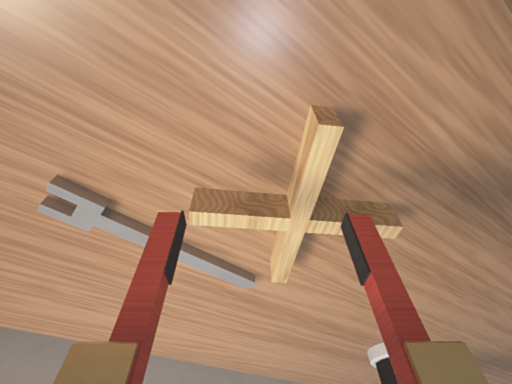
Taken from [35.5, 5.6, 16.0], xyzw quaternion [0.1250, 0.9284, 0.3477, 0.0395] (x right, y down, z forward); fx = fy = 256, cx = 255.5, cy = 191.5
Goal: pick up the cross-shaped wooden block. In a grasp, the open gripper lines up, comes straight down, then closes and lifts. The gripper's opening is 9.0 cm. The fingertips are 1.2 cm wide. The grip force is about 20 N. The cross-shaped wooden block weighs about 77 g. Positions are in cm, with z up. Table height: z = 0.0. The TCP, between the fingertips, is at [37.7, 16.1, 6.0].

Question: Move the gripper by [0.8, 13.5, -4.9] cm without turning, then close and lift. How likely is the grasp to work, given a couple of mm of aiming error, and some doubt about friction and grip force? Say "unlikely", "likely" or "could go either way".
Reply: could go either way

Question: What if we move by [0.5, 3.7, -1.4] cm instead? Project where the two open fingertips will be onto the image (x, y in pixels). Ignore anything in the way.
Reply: [205, 239] and [332, 240]

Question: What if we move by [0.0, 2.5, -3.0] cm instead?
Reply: [208, 210] and [332, 211]
